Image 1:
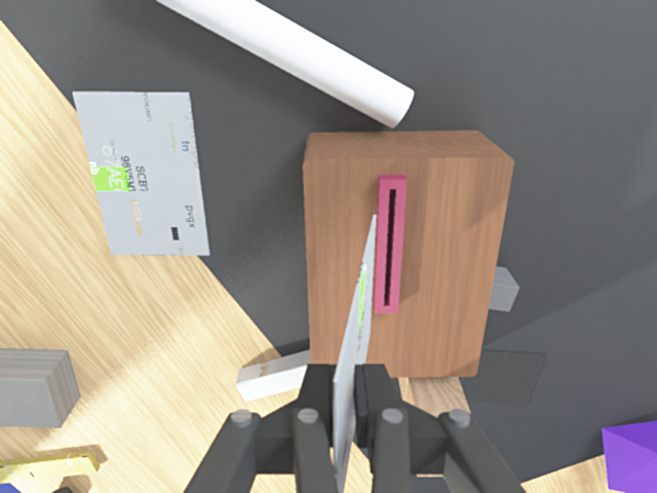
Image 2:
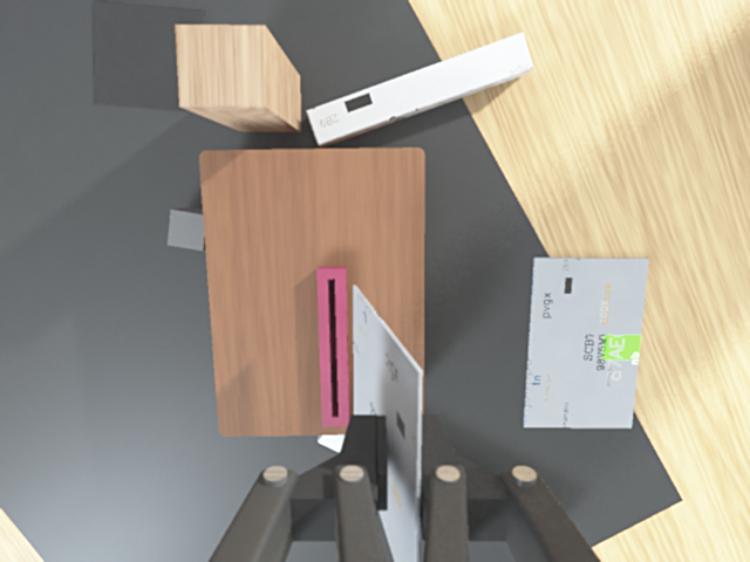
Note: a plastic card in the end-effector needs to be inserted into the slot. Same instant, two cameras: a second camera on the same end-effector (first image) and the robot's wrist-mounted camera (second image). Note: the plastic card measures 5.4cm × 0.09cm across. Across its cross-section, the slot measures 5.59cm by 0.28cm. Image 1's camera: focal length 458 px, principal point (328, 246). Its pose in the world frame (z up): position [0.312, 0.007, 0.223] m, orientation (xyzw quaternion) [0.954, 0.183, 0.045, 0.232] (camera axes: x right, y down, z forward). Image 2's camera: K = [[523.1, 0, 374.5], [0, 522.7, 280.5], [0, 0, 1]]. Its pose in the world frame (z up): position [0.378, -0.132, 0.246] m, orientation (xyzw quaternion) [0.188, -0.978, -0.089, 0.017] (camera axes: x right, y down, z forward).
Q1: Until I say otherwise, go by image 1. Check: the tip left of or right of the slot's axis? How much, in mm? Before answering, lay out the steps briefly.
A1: Tip at (371, 277), slot at (389, 251)
Gap along the axis ≈ 18.3 mm
Pushed straight in, it lands at (368, 255)
Its miss has a component of 21.9 px left
Scale that way ≈ 2.36 px/mm
Offset = 21.9 / 2.36 = 9.3 mm
So: 9.3 mm left
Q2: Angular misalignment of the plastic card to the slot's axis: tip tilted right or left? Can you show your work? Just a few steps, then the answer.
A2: Tip at (371, 277)
50 mm back along its center line: (355, 364)
If it were straight, that would be at (385, 366)
The difference has a component of 29.6 px left
At about 3.38 px/mm, that's 29.6 / 3.38 = 8.8 mm
Its rear end leans asin(8.8 / 50) = 10° that way, so its tip points right
So: Right
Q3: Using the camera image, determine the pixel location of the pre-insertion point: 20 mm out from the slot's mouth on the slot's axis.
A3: (395, 275)
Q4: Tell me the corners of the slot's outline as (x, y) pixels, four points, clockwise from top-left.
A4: (389, 189), (396, 189), (389, 305), (383, 305)
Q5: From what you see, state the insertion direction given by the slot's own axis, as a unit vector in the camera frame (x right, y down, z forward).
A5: [0.00, -0.46, 0.89]
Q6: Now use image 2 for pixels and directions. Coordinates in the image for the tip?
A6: (354, 360)
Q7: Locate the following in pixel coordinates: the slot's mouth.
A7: (333, 349)
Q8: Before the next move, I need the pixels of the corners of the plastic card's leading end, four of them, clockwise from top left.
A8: (353, 289), (355, 289), (356, 427), (354, 427)
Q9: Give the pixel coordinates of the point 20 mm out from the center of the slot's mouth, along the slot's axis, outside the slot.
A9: (328, 367)
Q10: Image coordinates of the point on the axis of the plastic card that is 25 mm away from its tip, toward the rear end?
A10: (366, 386)
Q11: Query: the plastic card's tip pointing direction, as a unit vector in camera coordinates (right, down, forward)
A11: [-0.18, -0.18, 0.97]
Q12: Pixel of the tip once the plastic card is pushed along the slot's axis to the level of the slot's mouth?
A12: (356, 344)
